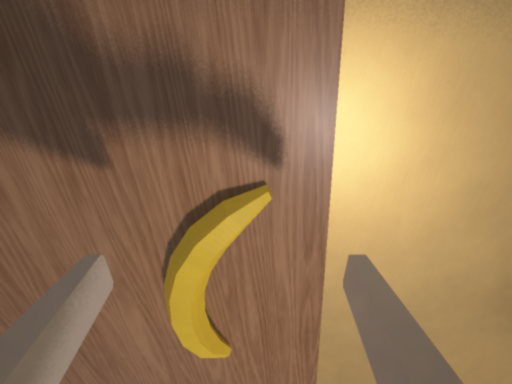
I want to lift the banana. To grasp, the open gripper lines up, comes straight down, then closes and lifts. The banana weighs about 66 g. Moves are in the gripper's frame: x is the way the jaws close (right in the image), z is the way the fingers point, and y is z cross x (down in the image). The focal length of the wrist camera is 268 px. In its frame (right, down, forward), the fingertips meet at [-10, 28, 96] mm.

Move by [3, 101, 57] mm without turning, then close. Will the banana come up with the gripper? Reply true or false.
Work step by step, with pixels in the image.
Open fingertips: [187, 313] and [303, 312]
Their height above the table: 14 mm
Way in: a finger hits the banana at [182, 320].
Answer: false
